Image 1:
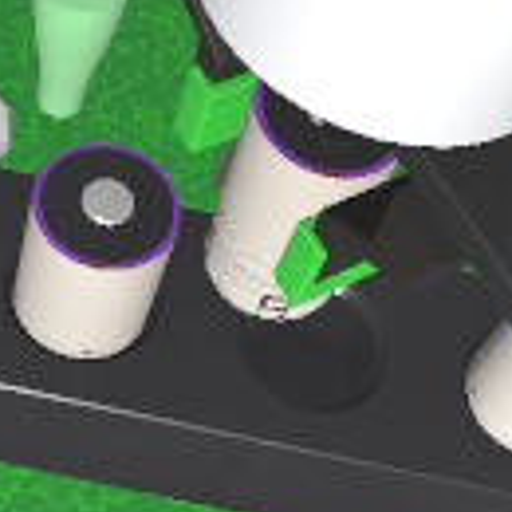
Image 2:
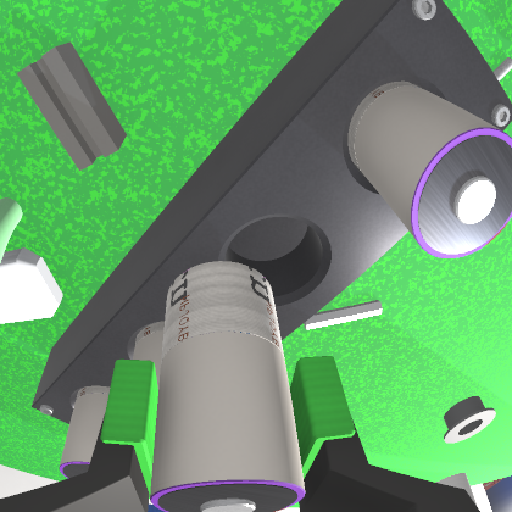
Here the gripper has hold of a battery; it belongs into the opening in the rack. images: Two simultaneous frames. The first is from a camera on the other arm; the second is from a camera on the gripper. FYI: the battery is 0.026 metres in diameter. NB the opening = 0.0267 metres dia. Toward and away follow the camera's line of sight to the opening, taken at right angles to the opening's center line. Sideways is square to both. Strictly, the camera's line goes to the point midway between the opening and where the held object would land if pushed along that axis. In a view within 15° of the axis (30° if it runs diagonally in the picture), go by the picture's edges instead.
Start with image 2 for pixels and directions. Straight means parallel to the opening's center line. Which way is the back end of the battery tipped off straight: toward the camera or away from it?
The back end is tipped away from the camera.

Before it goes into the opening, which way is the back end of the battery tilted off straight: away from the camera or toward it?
The back end is tilted 3° away from the camera.

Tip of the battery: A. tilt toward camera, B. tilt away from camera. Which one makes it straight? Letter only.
B

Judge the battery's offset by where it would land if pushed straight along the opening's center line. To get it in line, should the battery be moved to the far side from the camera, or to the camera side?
To the camera side, 0.8 mm.

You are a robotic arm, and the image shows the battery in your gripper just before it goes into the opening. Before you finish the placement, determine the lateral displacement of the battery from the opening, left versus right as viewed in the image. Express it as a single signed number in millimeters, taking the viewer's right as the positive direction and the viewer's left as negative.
-15.4 mm
